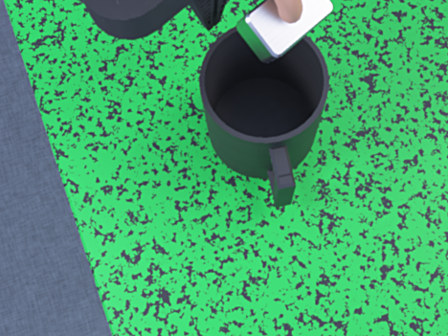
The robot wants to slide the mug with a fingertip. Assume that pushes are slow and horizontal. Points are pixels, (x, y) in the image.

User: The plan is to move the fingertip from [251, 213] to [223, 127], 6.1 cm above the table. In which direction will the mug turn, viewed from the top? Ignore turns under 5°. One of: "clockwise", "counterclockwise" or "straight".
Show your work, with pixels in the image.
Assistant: In the image, it goes mostly up.
The center of mass is at [264, 116]. Projected to the push's height, it's at [265, 106].
The push's line passes left of the center of mass.
Pushing up, left of the center of mass, turns it clockwise.
Answer: clockwise
